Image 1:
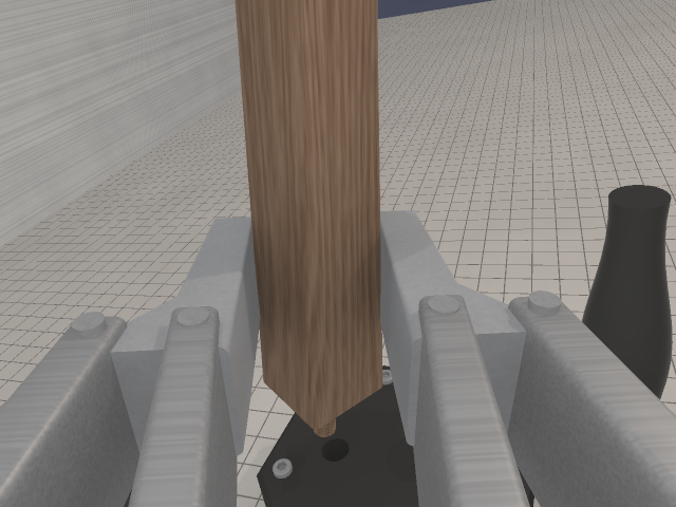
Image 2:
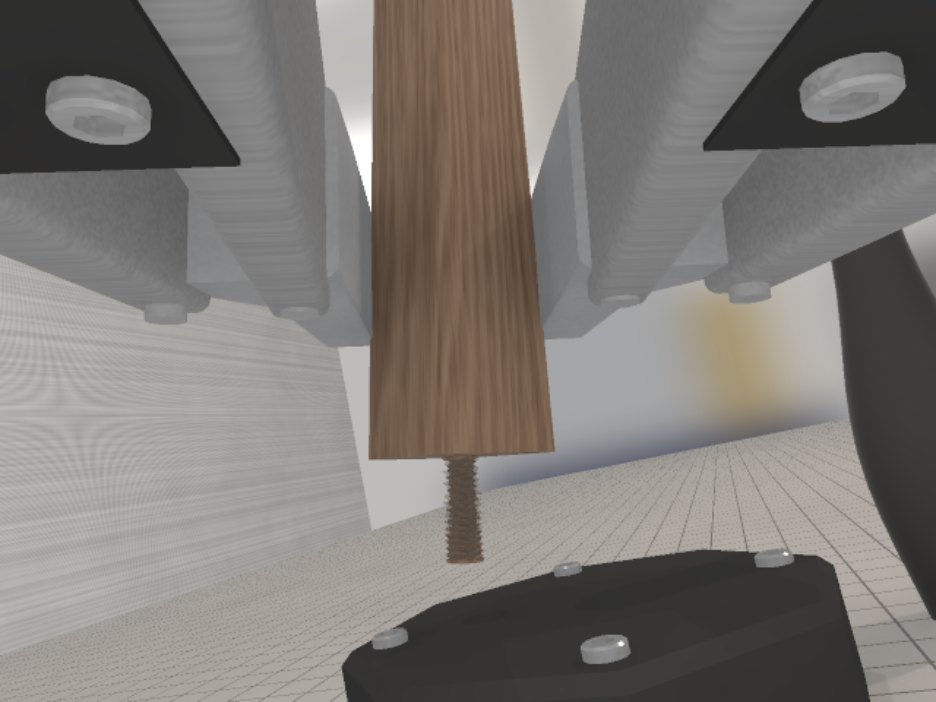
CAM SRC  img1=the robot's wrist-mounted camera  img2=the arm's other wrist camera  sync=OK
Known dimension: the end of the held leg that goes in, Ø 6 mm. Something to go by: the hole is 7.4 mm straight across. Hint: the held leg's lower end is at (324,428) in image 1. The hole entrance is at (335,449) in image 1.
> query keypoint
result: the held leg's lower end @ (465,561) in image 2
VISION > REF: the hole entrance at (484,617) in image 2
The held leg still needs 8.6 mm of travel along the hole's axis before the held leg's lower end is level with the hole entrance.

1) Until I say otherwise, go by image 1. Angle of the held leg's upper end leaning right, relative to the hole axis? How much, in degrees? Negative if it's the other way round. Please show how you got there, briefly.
Tip at (324,428)
50 mm back along its center line: (317,260)
If it were straight, that would be at (278,265)
The difference has a component of 38.4 px right
At about 4.74 px/mm, that's 38.4 / 4.74 = 8.1 mm
Its upper end leans asin(8.1 / 50) = 9° that way, so its tip points left
Answer: 9
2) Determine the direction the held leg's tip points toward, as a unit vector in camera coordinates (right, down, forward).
[0.03, 0.87, 0.49]
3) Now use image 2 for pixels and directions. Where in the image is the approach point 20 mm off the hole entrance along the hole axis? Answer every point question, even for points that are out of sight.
(457,485)
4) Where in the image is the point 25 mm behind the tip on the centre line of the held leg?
(458,397)
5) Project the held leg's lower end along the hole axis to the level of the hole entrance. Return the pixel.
(476,619)
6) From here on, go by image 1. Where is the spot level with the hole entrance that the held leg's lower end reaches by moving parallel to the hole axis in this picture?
(330,451)
